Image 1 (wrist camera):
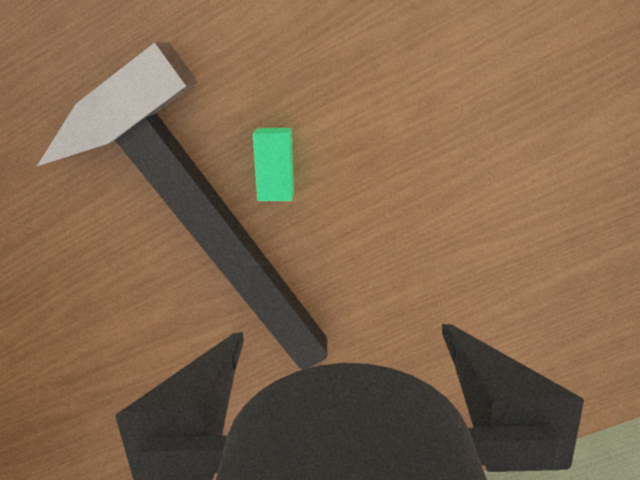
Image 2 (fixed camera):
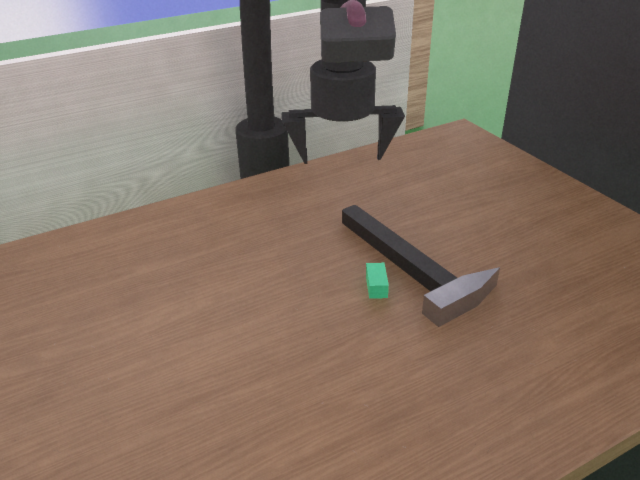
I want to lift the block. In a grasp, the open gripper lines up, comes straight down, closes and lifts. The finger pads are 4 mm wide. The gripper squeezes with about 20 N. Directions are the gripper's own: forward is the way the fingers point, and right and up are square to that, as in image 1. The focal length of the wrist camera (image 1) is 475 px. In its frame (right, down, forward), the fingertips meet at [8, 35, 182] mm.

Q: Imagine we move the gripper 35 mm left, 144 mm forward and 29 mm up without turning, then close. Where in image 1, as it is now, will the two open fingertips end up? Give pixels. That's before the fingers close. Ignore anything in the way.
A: [220, 172] and [338, 166]

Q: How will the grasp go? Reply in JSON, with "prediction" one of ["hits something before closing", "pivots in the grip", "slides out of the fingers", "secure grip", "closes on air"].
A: {"prediction": "secure grip"}

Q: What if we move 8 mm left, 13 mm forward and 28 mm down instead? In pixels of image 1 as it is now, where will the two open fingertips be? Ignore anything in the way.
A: [237, 374] and [413, 367]

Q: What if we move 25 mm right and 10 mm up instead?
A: [306, 310] and [511, 301]

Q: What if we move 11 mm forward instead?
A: [247, 320] and [435, 312]

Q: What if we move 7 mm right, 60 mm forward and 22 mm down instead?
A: [279, 305] and [427, 299]
